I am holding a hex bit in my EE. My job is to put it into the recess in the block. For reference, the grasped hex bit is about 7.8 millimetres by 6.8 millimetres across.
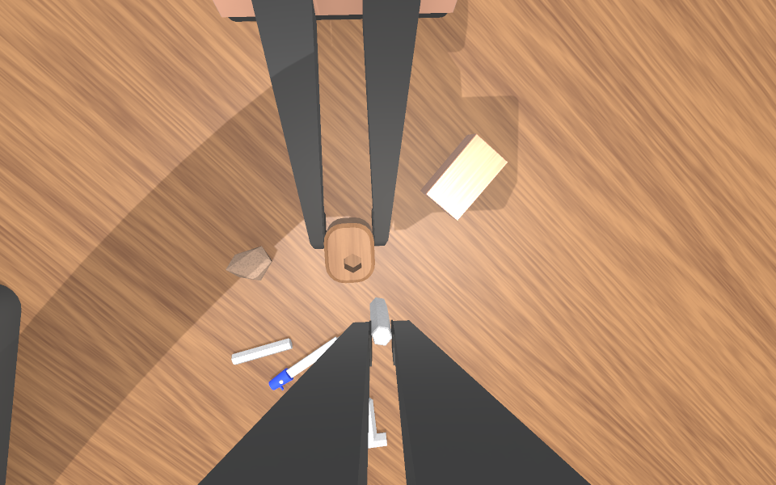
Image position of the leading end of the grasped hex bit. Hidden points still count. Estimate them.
(378, 305)
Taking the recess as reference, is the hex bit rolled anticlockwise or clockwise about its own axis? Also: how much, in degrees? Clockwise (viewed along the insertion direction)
17° anticlockwise
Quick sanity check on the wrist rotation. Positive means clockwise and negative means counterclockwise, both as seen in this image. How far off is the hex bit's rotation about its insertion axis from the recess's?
-17°
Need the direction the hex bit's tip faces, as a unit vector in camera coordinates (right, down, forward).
[-0.05, -0.14, 0.99]
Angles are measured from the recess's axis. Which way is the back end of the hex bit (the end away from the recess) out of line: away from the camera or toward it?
Toward it
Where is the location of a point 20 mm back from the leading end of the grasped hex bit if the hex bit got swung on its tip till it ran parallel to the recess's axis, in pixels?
(380, 321)
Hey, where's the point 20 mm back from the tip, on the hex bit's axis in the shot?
(379, 318)
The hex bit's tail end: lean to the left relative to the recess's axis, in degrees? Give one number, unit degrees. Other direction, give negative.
+1
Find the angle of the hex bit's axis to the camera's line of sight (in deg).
16
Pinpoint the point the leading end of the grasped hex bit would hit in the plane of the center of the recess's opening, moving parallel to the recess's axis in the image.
(378, 304)
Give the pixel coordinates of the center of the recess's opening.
(352, 263)
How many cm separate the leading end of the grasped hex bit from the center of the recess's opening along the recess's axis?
Can't tell exactly from nearly end-on: roughly 0 to 0.9 cm. A look from the side would help.
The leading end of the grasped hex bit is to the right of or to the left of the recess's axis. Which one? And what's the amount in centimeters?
1.0 cm right
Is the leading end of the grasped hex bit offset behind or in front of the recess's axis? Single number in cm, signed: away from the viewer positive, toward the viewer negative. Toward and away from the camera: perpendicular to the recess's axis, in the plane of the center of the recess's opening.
+2.0
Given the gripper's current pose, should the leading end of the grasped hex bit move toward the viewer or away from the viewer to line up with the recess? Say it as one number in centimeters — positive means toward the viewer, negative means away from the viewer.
+2.0
